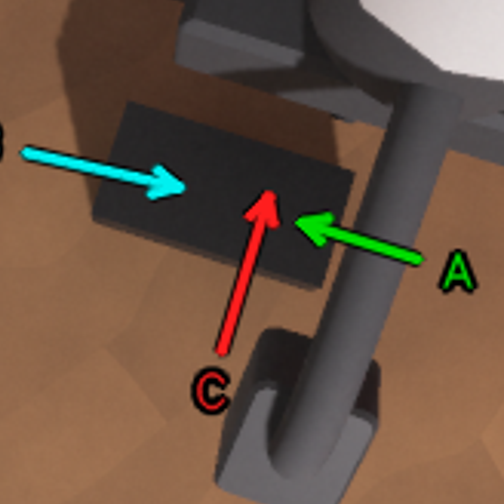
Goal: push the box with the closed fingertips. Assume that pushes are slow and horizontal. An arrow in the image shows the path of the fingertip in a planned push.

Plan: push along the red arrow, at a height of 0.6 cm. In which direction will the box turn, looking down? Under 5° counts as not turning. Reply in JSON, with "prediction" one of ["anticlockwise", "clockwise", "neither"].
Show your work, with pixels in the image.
The push goes from (221, 351) to (268, 196).
In the image, it goes mostly up.
The center of mass is at (220, 197).
The push's line passes right of the center of mass.
Pushing up, right of the center of mass, turns it counterclockwise.
Answer: {"prediction": "anticlockwise"}
